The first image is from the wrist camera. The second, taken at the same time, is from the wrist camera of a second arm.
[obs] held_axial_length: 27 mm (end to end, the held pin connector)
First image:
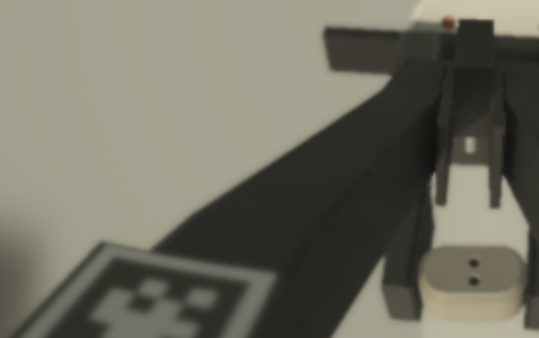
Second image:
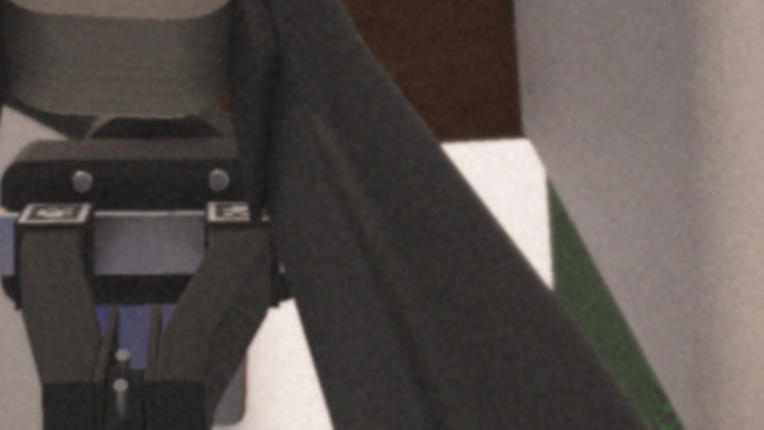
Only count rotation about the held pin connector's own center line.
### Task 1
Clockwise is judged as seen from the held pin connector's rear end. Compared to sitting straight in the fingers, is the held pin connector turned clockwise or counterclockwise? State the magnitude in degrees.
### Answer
0°
